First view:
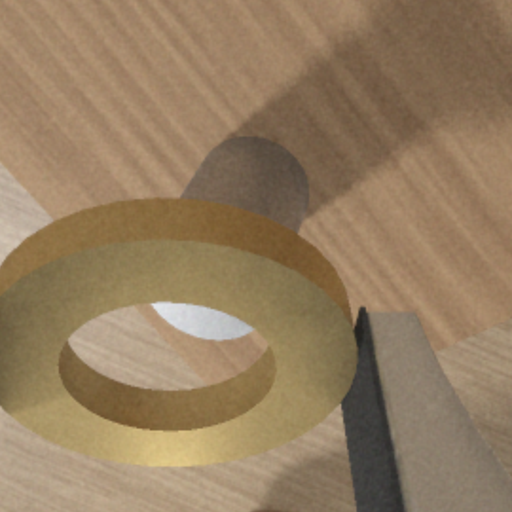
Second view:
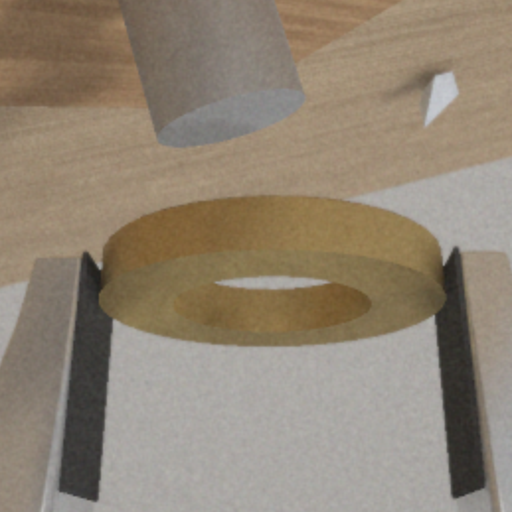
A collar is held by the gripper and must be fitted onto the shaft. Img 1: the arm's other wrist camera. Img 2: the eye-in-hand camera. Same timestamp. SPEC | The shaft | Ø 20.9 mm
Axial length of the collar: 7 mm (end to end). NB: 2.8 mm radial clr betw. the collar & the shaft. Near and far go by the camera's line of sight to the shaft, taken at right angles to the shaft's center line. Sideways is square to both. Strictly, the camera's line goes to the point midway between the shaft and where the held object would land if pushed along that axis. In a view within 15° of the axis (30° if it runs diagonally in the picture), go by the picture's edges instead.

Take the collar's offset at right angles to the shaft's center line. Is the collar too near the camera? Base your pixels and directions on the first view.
Yes
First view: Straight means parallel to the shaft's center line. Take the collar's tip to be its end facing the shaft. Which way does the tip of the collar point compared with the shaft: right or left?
Left
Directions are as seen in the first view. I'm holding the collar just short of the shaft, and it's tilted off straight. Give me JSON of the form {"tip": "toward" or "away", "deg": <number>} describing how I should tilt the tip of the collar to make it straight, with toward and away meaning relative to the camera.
{"tip": "away", "deg": 8}
